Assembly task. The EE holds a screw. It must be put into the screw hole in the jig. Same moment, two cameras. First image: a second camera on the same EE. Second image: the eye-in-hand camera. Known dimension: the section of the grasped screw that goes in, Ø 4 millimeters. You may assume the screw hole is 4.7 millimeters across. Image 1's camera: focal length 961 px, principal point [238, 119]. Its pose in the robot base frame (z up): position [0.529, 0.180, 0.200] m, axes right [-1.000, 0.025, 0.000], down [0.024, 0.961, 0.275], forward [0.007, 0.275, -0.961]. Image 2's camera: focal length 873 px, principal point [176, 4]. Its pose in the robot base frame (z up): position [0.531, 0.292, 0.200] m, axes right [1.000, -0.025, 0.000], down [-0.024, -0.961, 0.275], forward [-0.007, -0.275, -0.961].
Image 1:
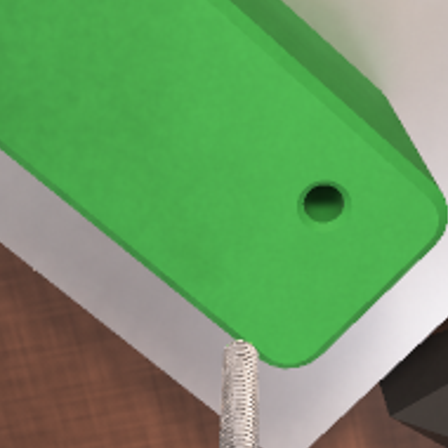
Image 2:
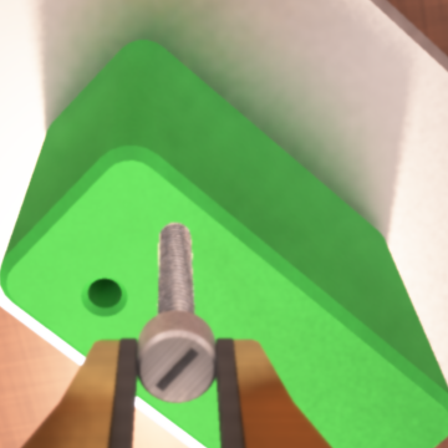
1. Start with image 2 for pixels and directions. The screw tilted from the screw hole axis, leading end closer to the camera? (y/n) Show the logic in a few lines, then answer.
Leading end at [175, 236]
20 mm back along its center line: [176, 327]
If it were straight, that would be at [174, 341]
The difference has a component of 13.4 px closer to the camera
At about 8.51 px/mm, that's 13.4 / 8.51 = 1.6 mm
Its back end leans asin(1.6 / 20) = 5° that way, so its leading end points farther from the camera
Answer: no
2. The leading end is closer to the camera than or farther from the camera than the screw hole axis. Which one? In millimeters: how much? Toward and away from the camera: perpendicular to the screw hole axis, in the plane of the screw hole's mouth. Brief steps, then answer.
Image 2: leading end at [175, 236], screw hole at [104, 296]
Image 1: leading end at [240, 354], screw hole at [324, 206]
Let g be the gap along the axis, d the offset away from image 2's camera, and s the offset to the right in image 2
s ≈ 8.6 mm
In image 2 it looks -8.0 mm out along the axis: 0.57 g + 0.82 d - 0.05 s = -8.0
In image 1 it looks 13.9 mm out along the axis: 0.37 g - 0.88 d - 0.29 s = 13.9
Solving: g = 8.4 mm, d = -15.1 mm
Answer: closer, 15.1 mm
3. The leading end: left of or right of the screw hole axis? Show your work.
Leading end at [175, 236], screw hole at [104, 296]
Gap along the axis ≈ 8.4 mm
Pushed straight in, it lands at [175, 202]
Its miss has a component of 63.6 px right
Scale that way ≈ 7.43 px/mm
Offset = 63.6 / 7.43 = 8.6 mm
Answer: right
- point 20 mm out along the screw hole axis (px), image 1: [342, 282]
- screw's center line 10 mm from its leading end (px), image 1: [239, 411]
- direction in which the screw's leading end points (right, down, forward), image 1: [0.01, -0.35, 0.94]
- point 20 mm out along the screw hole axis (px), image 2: [90, 400]
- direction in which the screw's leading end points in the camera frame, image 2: [-0.01, -0.20, 0.98]
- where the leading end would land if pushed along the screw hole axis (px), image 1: [240, 318]
